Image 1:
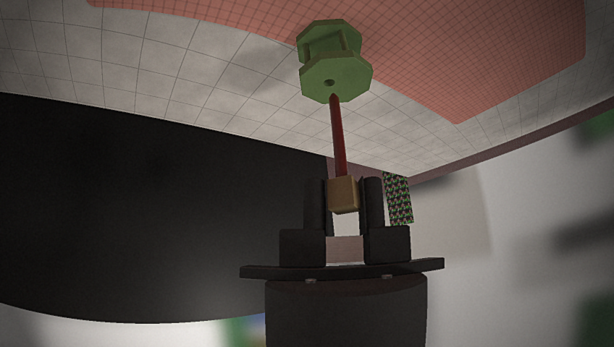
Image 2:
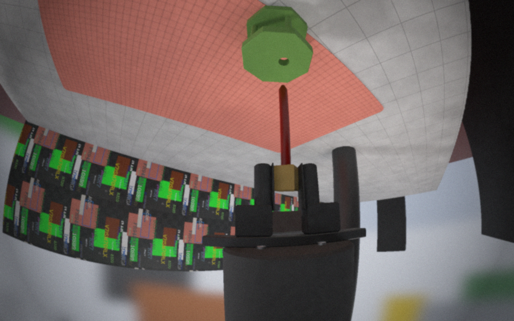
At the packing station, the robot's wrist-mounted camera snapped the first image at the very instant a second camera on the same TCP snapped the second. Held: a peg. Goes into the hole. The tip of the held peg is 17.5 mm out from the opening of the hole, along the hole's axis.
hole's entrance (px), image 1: [329, 82]
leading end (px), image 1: [333, 94]
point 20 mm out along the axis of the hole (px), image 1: [332, 105]
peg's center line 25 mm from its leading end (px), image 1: [336, 124]
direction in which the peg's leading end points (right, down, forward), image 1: [-0.02, -0.91, 0.42]
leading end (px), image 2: [282, 85]
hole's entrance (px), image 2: [283, 61]
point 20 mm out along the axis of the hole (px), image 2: [284, 80]
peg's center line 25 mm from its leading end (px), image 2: [284, 115]
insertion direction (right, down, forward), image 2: [0.06, -0.94, 0.32]
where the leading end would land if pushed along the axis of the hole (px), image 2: [282, 69]
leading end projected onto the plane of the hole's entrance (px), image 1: [329, 74]
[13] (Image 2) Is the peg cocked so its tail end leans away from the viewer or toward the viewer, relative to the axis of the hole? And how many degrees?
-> 7° away
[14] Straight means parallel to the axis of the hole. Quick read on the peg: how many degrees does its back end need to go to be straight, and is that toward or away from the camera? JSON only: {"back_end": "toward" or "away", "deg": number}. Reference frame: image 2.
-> {"back_end": "toward", "deg": 7}
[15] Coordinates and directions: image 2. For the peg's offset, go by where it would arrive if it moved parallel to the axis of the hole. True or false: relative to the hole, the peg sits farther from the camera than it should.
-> True
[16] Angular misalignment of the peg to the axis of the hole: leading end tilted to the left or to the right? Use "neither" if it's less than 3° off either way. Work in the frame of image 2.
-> neither
